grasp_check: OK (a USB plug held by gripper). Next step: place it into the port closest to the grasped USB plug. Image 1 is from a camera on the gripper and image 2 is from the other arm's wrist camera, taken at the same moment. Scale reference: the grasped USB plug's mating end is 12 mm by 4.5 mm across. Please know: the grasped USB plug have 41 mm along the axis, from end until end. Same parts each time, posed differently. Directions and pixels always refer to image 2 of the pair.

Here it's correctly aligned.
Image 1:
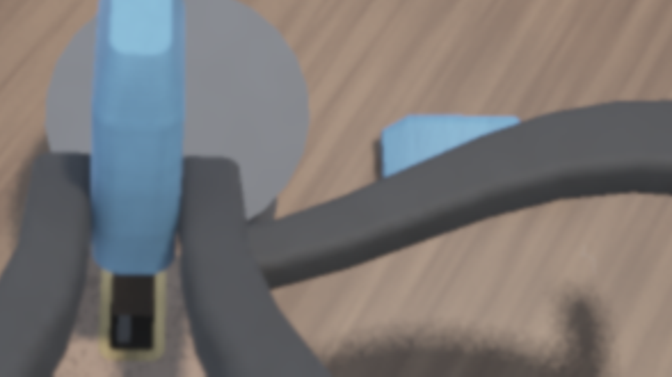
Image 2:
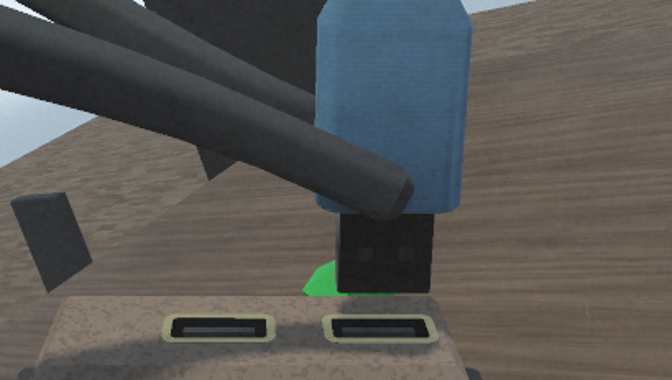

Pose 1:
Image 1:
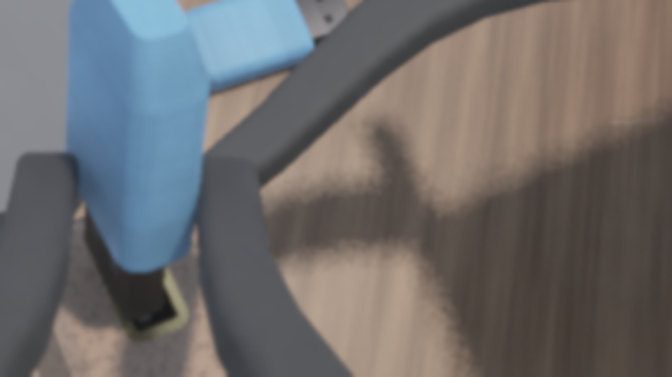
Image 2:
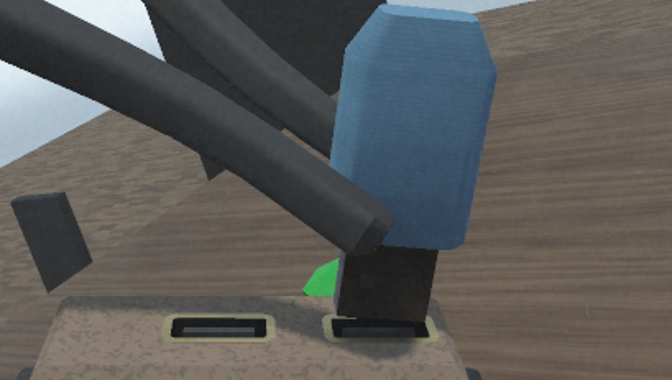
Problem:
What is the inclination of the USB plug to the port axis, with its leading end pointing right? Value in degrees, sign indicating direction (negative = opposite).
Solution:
-6
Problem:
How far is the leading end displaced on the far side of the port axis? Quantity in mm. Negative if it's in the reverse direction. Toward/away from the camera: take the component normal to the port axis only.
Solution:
1.8
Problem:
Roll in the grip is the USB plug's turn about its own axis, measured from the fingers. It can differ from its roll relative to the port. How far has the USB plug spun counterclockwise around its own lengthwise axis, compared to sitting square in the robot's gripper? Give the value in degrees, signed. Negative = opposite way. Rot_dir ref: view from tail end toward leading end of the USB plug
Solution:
26
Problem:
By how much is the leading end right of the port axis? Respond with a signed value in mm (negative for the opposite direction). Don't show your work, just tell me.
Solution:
-0.3
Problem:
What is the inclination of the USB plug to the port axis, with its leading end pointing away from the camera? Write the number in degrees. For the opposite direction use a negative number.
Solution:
2
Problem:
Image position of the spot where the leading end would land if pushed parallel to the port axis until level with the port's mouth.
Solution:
(377, 321)
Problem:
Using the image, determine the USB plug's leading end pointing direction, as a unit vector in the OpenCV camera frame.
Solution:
[-0.10, 0.94, 0.33]
